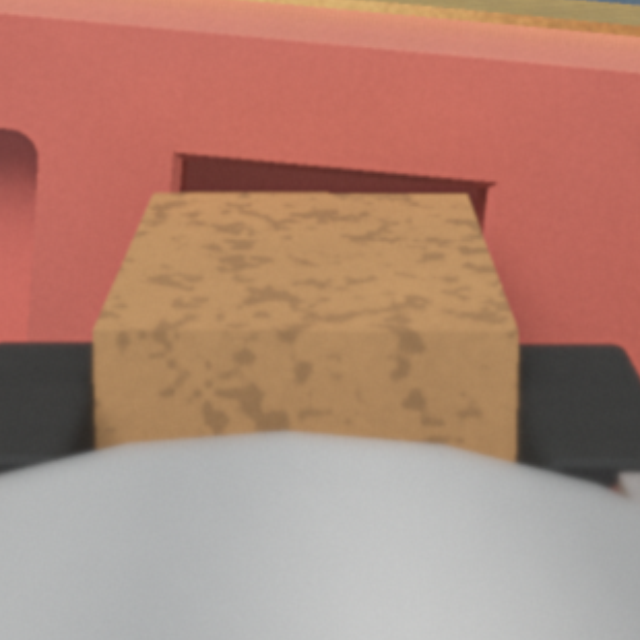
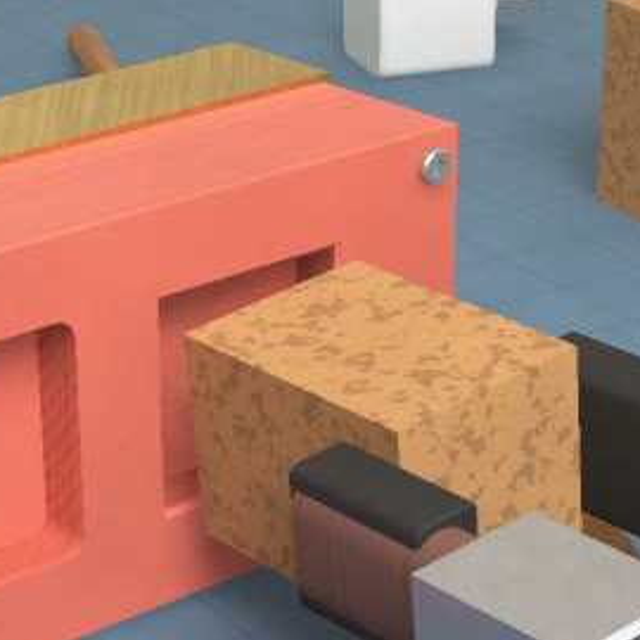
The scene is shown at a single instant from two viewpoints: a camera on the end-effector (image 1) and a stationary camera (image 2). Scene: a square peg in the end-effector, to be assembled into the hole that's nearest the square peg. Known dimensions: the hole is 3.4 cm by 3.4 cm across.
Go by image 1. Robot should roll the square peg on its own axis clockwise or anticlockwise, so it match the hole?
clockwise
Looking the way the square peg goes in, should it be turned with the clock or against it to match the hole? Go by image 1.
With it
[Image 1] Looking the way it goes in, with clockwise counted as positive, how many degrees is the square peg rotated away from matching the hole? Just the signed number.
-5
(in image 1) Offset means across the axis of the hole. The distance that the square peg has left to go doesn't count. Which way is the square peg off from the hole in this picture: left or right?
left
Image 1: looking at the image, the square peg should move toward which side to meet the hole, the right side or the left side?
the right side
